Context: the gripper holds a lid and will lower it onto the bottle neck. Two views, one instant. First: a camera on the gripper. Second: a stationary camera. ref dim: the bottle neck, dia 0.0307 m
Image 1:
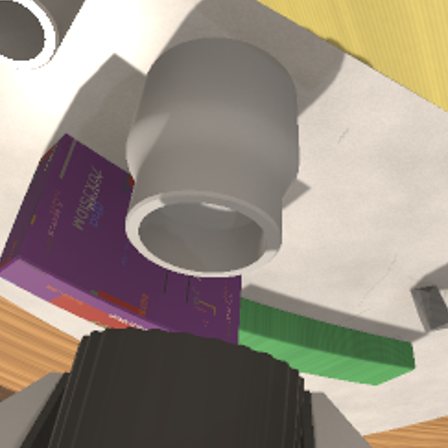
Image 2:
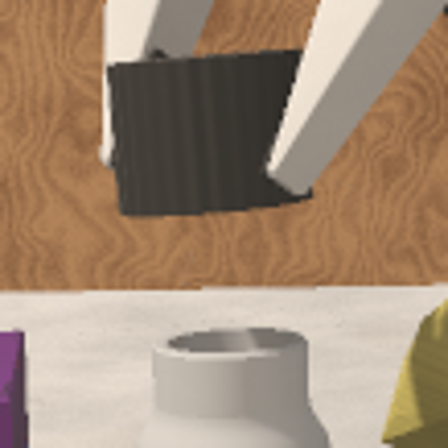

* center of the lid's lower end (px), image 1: [189, 373]
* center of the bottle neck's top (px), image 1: [202, 241]
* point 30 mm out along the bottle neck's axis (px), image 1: [186, 384]
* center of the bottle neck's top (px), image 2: [230, 340]
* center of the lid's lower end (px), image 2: [216, 205]
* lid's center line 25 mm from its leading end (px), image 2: [206, 77]
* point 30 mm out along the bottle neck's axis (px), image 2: [225, 188]
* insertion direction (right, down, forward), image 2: [0.02, 1.00, 0.06]
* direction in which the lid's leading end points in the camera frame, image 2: [0.08, 1.00, 0.02]
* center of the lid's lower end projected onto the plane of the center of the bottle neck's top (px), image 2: [220, 342]
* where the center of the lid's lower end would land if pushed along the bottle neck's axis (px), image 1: [203, 248]
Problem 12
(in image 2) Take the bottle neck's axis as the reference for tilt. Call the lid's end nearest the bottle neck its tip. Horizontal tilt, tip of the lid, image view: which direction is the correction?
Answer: Left
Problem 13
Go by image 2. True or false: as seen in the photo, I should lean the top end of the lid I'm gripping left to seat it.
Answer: False
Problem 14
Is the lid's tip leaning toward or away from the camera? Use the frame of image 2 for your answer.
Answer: It's leaning toward the camera.
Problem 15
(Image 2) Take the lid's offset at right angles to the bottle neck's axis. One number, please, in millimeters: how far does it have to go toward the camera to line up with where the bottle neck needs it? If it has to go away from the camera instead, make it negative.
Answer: -1.9 mm
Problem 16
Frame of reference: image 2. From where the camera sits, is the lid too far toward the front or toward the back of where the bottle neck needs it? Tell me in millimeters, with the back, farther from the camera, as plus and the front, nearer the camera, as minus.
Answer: -1.9 mm
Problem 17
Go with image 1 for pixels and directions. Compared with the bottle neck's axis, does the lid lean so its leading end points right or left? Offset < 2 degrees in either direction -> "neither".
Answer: right
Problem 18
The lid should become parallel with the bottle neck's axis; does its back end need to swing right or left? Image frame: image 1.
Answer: right
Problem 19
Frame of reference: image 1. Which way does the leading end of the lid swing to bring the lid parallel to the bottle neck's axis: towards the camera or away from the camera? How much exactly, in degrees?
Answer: away, 0.7 degrees
